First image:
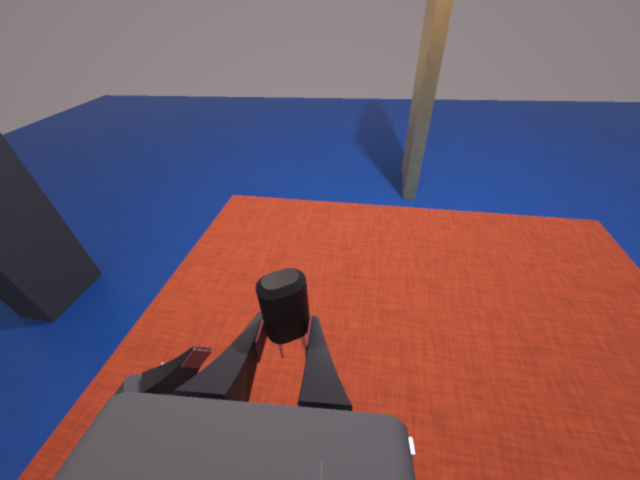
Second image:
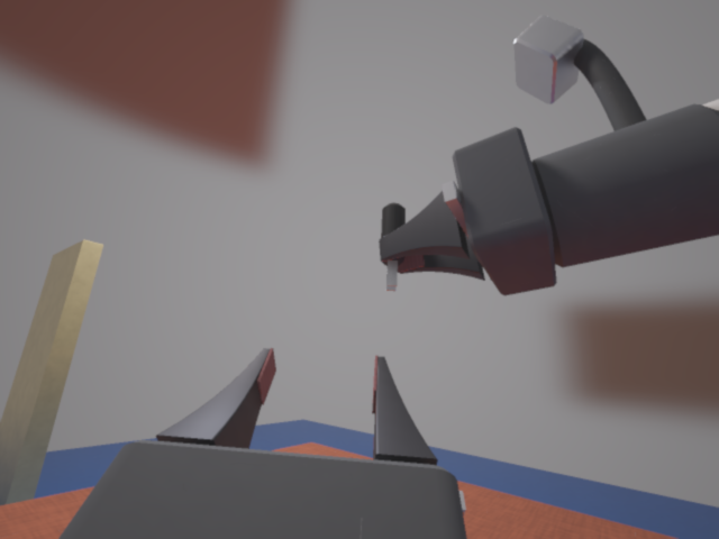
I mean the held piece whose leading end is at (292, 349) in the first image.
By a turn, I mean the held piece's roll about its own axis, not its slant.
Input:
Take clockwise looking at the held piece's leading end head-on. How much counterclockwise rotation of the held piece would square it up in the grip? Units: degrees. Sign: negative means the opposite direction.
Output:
27
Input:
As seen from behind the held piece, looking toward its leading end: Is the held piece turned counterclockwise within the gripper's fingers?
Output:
Yes
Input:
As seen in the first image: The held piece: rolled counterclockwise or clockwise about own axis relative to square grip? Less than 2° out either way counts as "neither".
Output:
Counterclockwise
